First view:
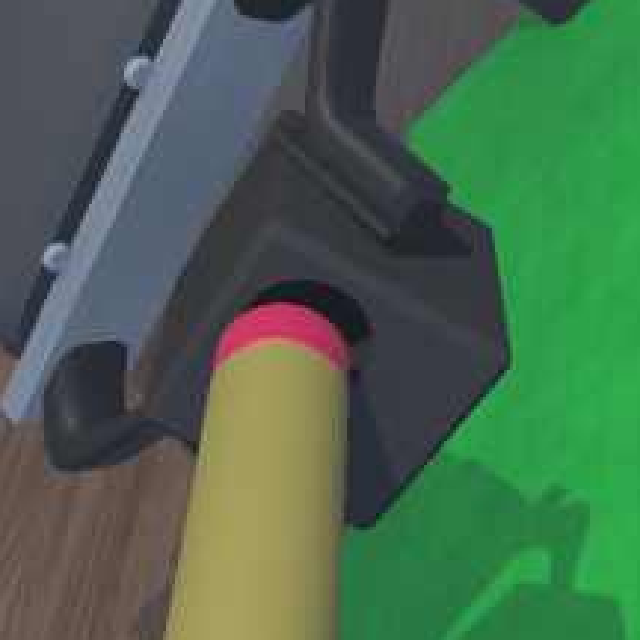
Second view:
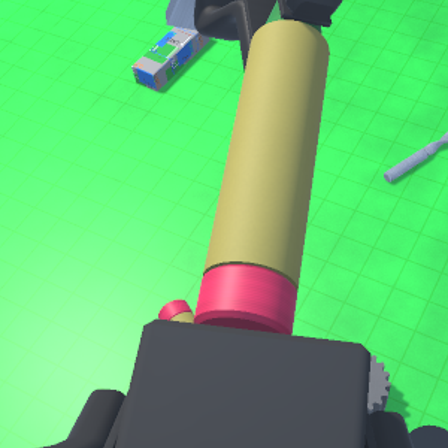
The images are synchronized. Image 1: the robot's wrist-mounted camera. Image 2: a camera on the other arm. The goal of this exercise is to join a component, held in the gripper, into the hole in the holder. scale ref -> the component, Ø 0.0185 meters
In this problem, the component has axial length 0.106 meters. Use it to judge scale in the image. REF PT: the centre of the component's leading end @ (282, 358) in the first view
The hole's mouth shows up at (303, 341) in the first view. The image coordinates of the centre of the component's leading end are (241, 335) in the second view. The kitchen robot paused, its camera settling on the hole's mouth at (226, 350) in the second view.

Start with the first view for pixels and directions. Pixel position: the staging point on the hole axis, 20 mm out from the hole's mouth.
(296, 422)
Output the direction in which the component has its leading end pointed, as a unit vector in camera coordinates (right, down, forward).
[0.07, -0.61, 0.79]
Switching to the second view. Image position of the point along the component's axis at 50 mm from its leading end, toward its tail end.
(277, 122)
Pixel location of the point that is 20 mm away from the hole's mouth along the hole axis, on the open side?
(243, 256)
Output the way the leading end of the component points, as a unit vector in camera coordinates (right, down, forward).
[-0.15, 0.89, -0.44]
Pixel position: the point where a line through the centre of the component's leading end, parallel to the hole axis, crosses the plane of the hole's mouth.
(239, 348)
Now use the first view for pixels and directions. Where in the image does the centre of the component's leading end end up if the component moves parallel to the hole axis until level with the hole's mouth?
(283, 348)
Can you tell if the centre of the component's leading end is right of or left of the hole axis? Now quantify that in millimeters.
left, 2.7 mm
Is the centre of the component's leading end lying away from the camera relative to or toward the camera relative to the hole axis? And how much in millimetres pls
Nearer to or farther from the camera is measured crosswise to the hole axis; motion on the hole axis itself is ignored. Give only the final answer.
away, 1.4 mm
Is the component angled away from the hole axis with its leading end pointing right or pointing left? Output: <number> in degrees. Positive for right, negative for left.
0
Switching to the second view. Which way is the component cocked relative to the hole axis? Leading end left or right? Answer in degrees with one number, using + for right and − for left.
0
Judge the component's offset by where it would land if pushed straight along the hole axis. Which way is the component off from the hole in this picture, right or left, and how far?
Right, 2.2 mm
